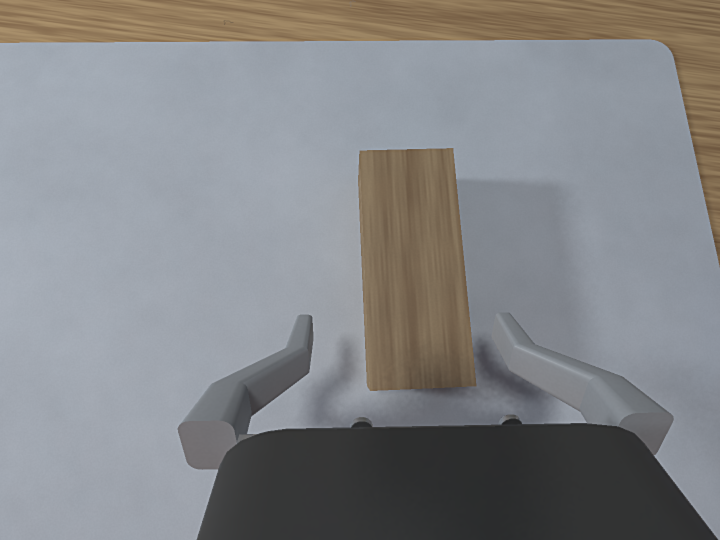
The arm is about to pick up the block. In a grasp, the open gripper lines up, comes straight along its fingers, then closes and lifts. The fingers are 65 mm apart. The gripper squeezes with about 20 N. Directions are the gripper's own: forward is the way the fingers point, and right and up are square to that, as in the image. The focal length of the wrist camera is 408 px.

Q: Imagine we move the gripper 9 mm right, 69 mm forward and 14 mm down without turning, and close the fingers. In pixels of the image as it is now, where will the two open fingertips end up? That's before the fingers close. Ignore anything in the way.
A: (340, 272) and (463, 271)

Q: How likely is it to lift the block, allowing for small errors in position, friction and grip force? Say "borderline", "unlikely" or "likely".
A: likely

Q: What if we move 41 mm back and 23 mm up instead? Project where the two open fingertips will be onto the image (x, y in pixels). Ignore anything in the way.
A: (295, 348) and (560, 345)

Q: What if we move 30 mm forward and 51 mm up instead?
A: (312, 163) and (489, 163)

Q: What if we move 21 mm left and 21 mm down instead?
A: (260, 372) and (430, 370)

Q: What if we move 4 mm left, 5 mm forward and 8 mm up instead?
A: (301, 302) and (480, 300)
